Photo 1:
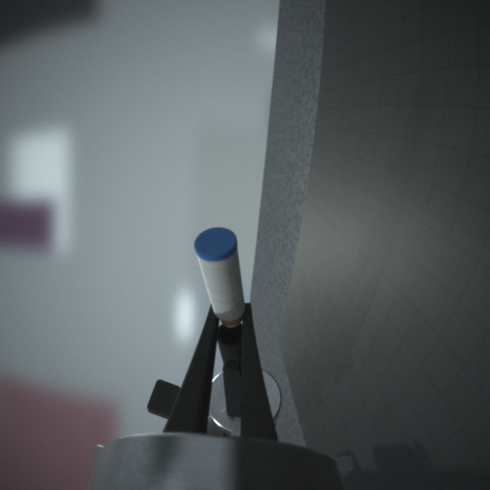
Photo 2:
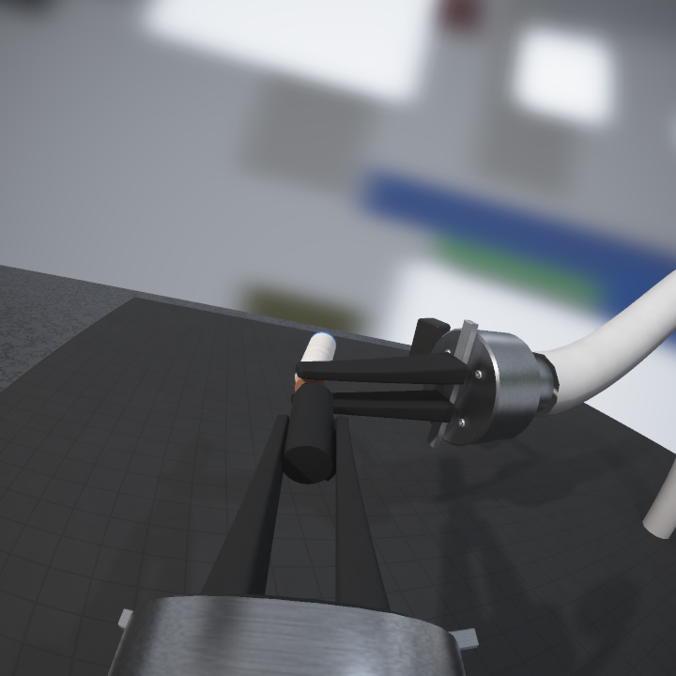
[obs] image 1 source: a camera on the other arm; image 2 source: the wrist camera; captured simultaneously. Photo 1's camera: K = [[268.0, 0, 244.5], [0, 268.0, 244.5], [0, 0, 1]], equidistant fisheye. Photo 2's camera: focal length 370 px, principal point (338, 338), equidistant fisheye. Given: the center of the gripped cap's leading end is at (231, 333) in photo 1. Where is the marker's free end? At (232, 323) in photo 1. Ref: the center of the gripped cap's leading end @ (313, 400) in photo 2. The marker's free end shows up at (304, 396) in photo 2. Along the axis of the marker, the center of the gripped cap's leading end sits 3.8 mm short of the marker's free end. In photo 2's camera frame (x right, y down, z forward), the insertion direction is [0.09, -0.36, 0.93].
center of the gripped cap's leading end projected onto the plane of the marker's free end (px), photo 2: (314, 396)
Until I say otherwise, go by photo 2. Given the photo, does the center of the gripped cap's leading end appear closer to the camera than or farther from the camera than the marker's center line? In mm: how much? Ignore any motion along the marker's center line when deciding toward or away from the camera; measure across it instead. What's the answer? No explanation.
closer, 1.8 mm
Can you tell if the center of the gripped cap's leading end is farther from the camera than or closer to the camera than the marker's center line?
closer
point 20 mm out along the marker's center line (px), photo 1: (235, 337)
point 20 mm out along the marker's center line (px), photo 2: (297, 417)
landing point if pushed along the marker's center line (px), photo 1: (230, 330)
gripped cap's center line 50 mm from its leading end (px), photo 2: (306, 465)
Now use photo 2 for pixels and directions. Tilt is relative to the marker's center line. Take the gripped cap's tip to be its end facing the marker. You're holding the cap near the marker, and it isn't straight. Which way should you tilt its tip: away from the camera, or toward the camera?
toward
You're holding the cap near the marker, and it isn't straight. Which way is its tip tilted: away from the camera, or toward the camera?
away
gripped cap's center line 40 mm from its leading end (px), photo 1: (236, 360)
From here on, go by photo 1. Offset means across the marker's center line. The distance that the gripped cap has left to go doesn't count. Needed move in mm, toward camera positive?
-4.6 mm
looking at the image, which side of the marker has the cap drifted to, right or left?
left
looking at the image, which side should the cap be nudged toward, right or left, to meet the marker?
right
